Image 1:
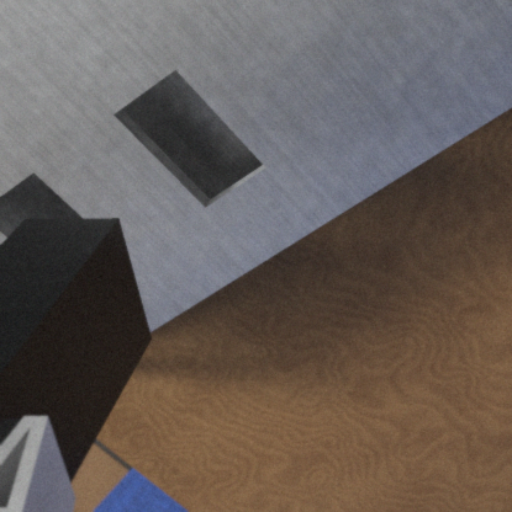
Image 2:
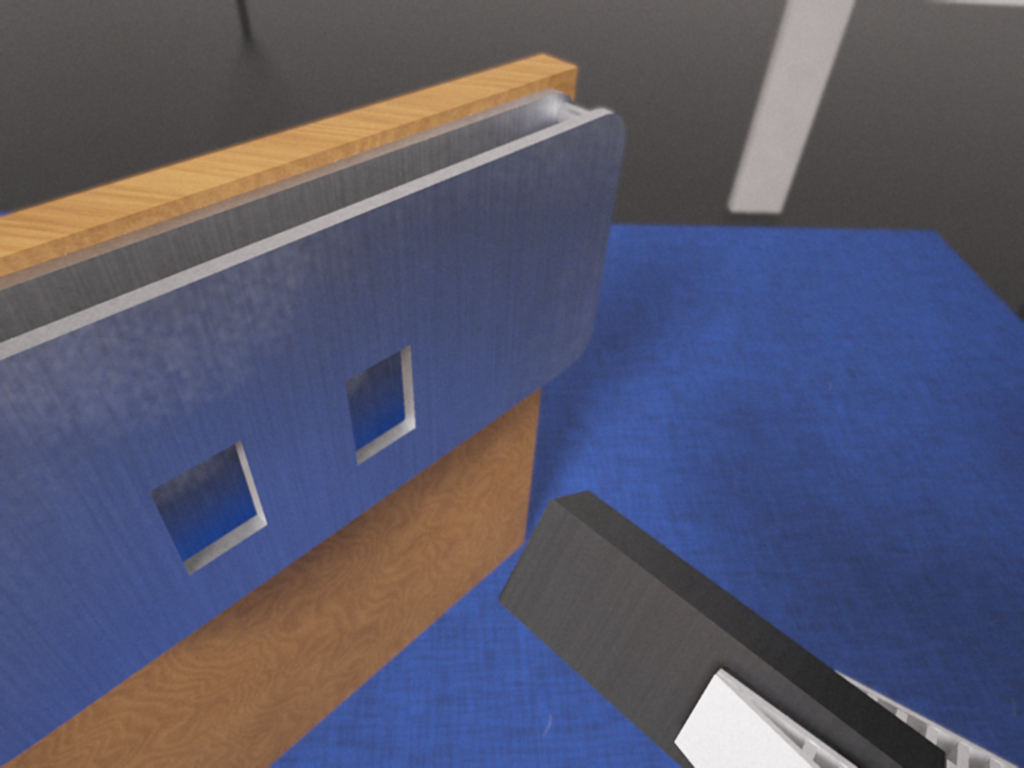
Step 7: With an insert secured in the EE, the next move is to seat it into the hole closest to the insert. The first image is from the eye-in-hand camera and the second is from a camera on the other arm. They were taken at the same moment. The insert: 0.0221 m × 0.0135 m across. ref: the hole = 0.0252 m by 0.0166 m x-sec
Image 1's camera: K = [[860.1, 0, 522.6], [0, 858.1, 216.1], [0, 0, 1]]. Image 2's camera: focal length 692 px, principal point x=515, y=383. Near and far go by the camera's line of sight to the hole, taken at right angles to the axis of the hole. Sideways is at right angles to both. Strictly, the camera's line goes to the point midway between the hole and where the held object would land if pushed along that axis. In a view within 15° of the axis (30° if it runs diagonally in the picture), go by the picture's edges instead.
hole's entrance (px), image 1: x=191, y=141
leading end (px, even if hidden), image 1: x=92, y=279
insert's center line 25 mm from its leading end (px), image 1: x=11, y=391
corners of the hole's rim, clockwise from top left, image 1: x=113, y=114, x=175, y=69, x=265, y=167, x=205, y=207
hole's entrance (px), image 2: x=383, y=406
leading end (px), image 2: x=542, y=542
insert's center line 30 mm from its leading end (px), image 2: x=680, y=654
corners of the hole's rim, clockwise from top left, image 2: x=345, y=381, x=410, y=344, x=415, y=427, x=357, y=465
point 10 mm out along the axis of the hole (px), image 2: x=413, y=431
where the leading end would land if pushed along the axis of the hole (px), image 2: x=379, y=410
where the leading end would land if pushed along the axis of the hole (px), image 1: x=189, y=146
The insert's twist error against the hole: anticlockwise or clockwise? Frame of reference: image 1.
The twist error is clockwise.
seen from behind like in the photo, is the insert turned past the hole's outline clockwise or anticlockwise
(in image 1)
clockwise
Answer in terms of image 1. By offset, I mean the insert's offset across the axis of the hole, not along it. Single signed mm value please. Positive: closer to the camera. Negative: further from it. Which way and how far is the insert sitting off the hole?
-1
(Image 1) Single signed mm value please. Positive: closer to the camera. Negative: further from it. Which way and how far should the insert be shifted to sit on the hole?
1
